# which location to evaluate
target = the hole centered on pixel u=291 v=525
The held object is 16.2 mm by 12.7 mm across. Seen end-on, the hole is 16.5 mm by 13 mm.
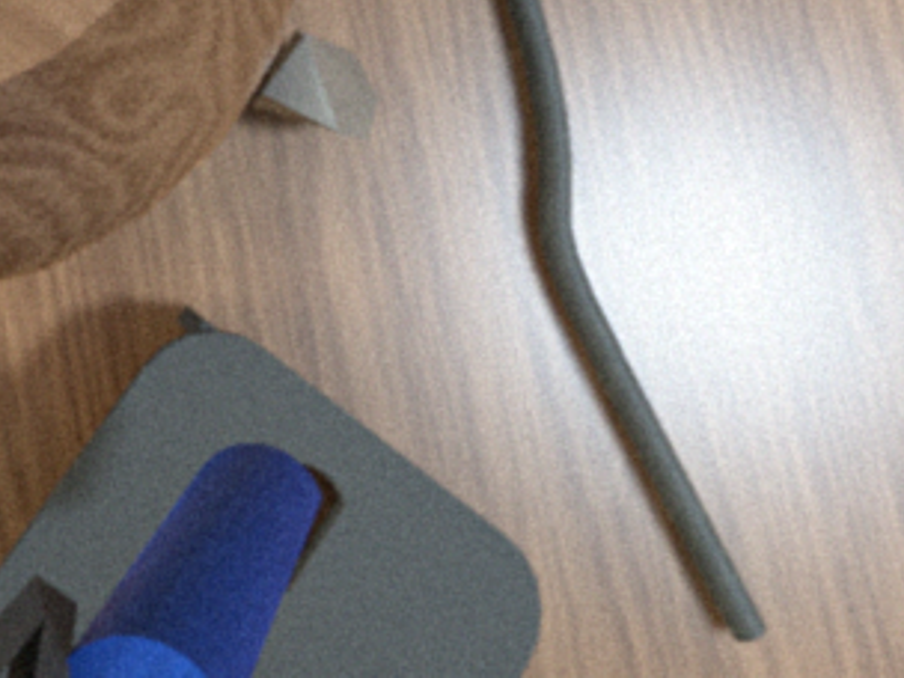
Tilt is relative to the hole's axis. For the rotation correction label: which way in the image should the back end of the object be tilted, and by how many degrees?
Right, 23°
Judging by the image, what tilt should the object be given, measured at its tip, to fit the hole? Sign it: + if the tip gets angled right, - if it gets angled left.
-23°
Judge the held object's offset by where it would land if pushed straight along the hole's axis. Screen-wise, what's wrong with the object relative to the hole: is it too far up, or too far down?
It's too far up on the screen.
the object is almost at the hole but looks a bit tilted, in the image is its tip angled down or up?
its tip is angled up.
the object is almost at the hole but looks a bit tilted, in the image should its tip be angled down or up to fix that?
its tip should be angled down.
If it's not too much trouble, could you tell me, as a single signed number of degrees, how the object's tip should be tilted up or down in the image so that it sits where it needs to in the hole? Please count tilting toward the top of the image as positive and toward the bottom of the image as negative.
-5°
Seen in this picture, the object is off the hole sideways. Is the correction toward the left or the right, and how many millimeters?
Toward the right, 10.8 mm
